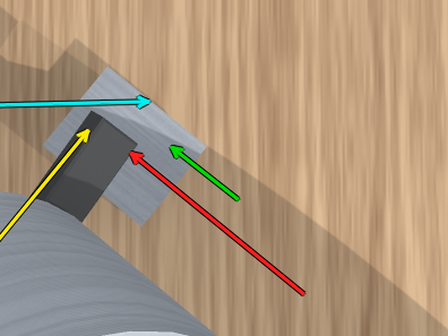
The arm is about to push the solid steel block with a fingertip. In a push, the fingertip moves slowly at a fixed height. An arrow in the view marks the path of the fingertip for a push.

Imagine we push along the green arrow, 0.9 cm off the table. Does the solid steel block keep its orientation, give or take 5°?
No.
